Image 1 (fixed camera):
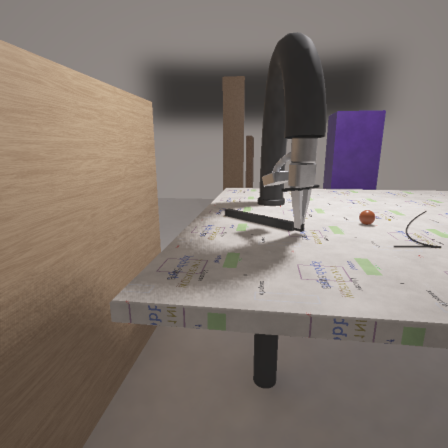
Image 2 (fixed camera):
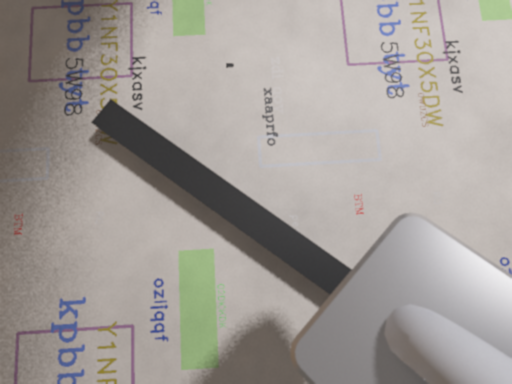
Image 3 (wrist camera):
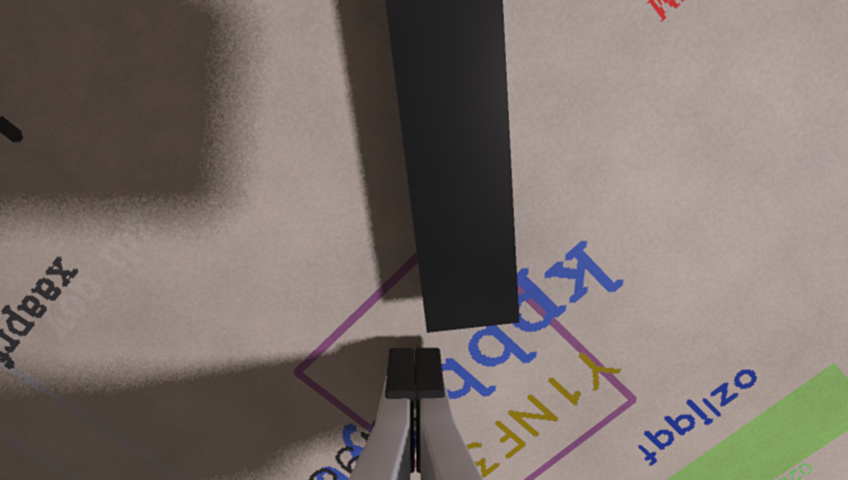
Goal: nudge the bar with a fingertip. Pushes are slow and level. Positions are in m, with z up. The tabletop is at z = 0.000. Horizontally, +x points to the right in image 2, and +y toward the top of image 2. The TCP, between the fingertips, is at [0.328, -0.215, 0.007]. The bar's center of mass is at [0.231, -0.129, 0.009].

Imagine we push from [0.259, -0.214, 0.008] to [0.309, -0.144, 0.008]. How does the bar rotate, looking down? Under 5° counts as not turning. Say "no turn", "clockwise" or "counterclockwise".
counterclockwise
